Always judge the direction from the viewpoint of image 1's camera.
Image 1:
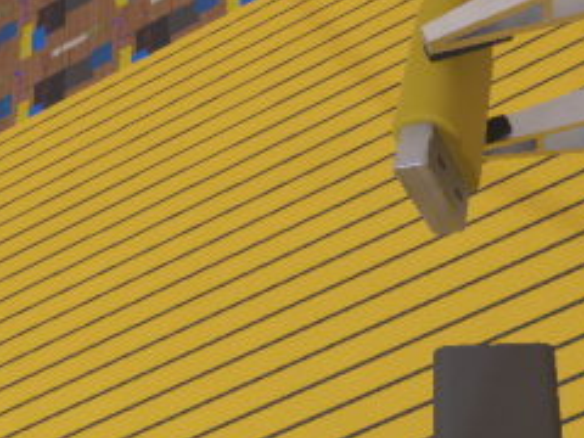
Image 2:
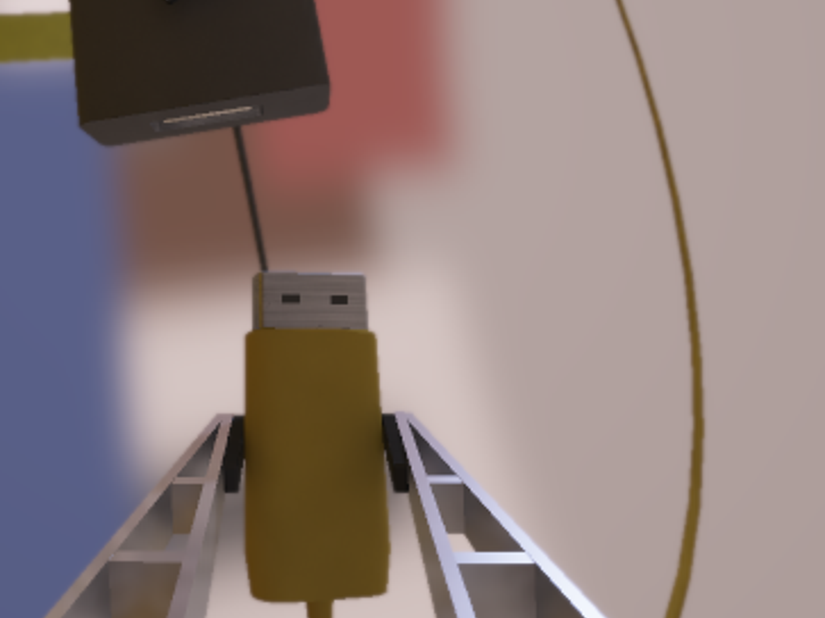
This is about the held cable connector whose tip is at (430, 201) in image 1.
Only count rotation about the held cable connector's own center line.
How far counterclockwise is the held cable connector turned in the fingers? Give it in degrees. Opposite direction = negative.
17.4

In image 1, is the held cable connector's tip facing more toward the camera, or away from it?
Toward
